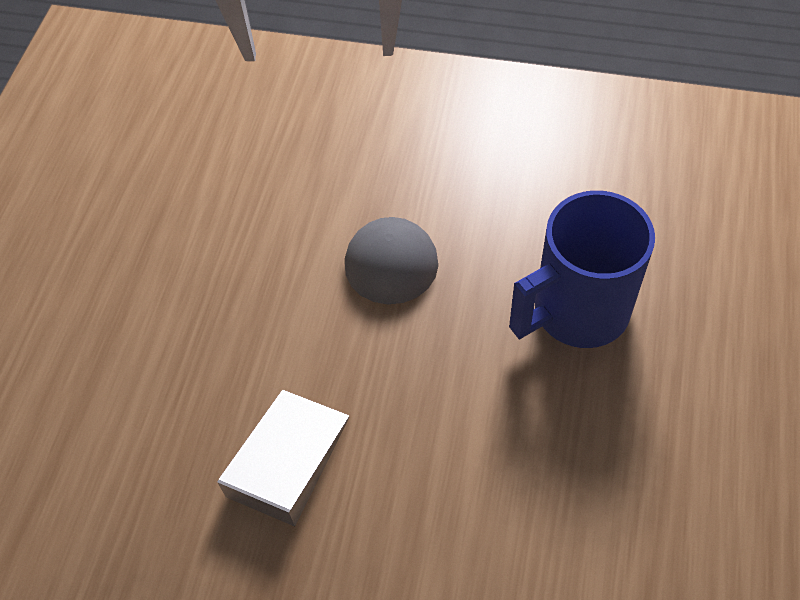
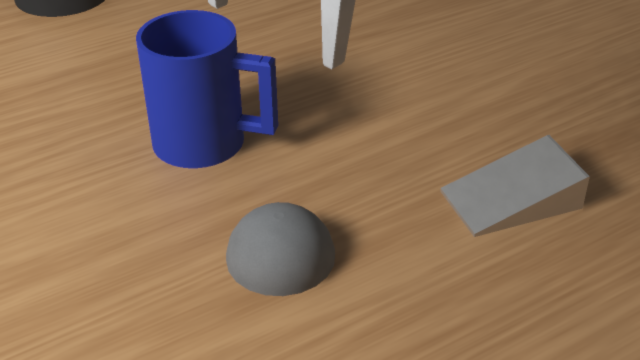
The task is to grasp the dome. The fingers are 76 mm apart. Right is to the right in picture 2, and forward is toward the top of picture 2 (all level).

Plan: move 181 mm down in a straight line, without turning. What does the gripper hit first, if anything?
The dome
